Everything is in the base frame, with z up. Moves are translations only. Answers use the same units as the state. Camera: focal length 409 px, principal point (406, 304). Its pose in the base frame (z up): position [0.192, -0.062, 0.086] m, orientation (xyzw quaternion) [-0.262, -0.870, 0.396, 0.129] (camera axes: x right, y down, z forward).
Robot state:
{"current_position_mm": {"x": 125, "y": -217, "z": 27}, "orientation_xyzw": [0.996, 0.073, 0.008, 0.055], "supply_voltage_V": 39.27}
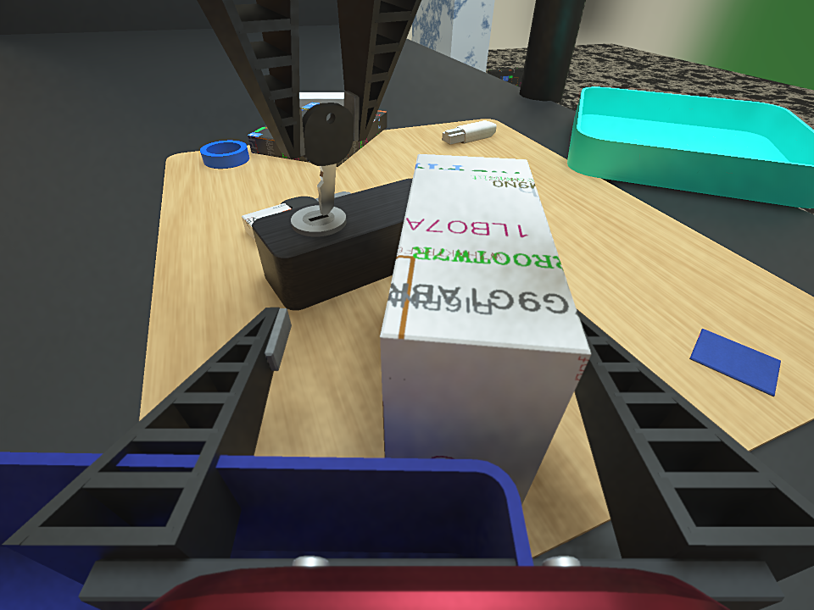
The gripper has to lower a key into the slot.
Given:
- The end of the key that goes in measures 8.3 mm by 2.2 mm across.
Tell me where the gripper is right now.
{"x": 125, "y": -217, "z": 27}
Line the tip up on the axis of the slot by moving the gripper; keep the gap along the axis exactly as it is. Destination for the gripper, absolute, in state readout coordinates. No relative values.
{"x": 127, "y": -219, "z": 27}
